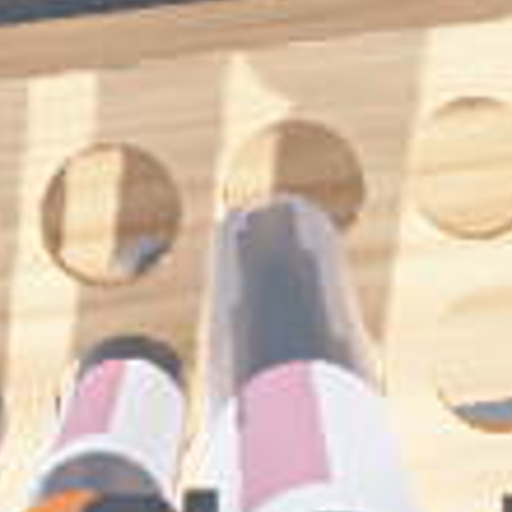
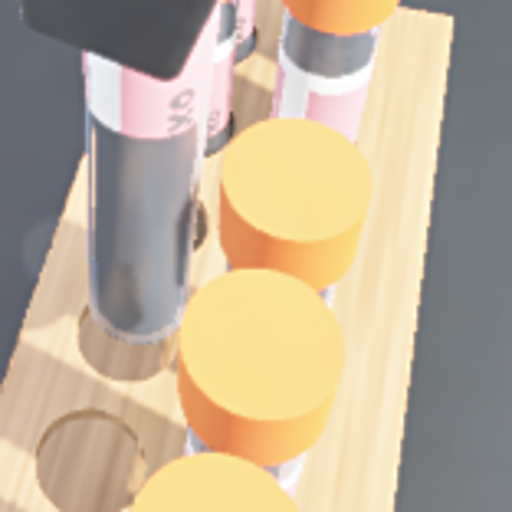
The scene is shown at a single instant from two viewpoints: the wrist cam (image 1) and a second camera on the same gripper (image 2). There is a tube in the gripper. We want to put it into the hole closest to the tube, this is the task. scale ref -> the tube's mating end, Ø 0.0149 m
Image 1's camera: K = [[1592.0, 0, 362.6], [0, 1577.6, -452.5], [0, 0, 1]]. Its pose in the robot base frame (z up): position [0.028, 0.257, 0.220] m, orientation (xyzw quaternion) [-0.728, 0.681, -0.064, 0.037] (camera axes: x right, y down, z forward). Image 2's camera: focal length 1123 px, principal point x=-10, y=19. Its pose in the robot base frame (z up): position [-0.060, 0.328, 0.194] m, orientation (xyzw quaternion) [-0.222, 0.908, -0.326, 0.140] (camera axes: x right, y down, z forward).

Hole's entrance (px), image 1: x=294, y=191
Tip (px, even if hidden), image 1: x=273, y=259
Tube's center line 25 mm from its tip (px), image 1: x=285, y=342
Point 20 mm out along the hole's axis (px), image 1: x=294, y=239
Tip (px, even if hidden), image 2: x=137, y=302
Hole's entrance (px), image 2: x=127, y=333
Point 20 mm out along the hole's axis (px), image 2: x=125, y=275
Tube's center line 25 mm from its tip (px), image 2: x=141, y=209
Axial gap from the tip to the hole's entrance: 17 mm
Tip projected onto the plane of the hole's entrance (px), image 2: x=138, y=352
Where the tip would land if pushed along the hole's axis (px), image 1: x=275, y=216
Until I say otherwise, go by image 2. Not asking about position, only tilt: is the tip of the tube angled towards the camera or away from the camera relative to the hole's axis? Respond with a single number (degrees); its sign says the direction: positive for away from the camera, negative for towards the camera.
-3
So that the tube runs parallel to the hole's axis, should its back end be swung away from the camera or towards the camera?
Towards
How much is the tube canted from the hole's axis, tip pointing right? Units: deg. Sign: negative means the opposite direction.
-2
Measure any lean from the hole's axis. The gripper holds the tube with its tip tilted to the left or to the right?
The tip is tilted to the left.
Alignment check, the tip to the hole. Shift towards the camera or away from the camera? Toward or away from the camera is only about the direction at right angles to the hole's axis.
Away
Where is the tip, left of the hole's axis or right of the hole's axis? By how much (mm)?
2 mm right
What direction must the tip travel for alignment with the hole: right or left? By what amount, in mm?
2 mm left
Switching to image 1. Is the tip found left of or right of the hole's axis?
Left
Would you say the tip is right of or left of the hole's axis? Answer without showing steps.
Left
